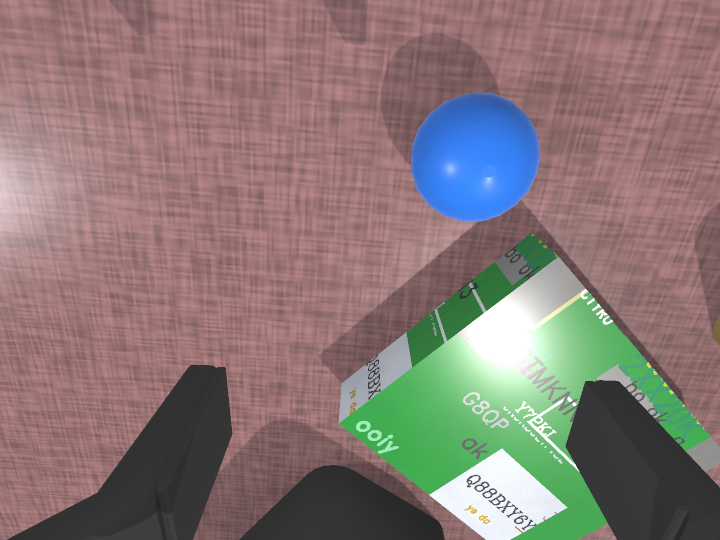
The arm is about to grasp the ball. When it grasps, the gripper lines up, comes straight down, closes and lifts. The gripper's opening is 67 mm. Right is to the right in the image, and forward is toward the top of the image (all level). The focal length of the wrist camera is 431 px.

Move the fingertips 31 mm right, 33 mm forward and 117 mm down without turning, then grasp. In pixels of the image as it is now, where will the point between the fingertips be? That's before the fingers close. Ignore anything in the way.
[458, 147]

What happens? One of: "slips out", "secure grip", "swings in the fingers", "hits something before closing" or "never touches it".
secure grip
